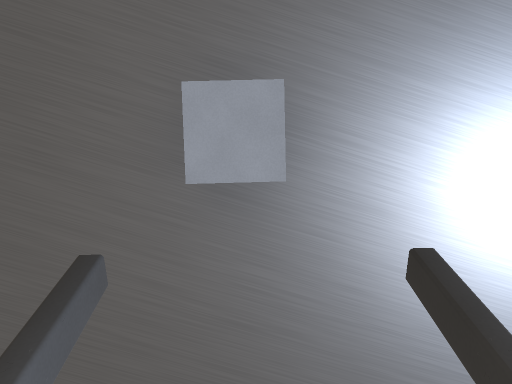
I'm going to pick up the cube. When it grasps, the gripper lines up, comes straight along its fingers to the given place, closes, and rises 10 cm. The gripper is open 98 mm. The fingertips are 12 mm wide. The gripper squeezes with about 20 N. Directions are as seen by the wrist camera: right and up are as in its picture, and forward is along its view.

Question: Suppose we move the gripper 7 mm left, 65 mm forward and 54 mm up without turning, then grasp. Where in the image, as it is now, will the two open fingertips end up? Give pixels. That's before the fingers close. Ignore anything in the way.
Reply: [140, 132] and [343, 129]

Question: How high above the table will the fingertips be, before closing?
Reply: 29 mm

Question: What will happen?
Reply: It's held firmly, and lifts cleanly.
